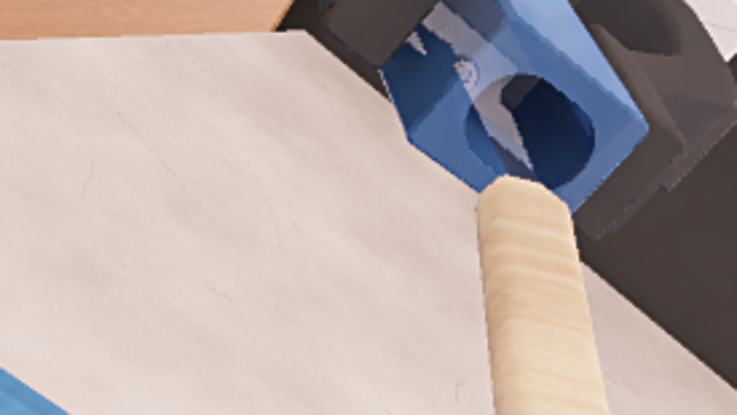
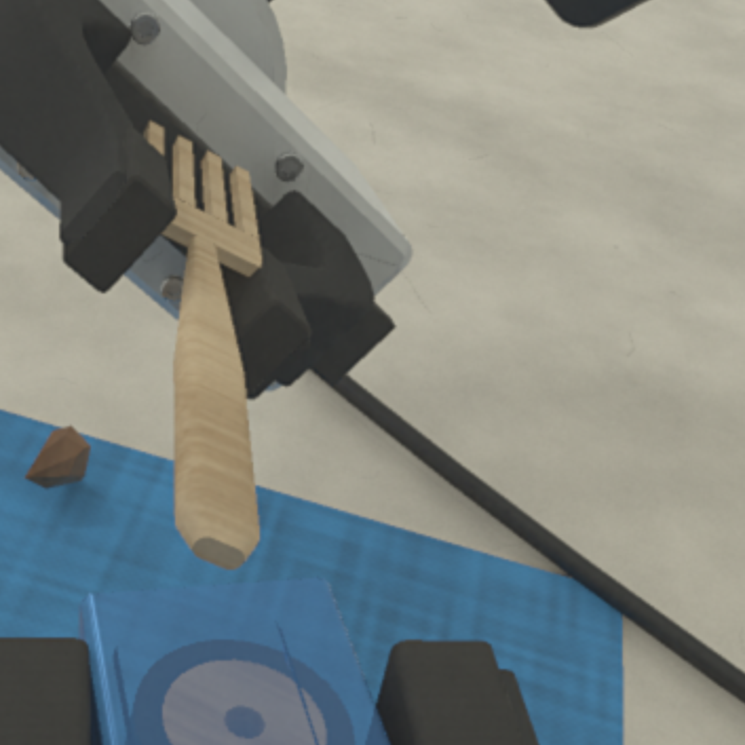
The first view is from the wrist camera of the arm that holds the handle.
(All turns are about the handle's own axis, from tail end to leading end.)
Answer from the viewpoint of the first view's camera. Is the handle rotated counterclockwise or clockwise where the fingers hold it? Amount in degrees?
15° clockwise
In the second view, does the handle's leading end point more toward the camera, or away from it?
toward
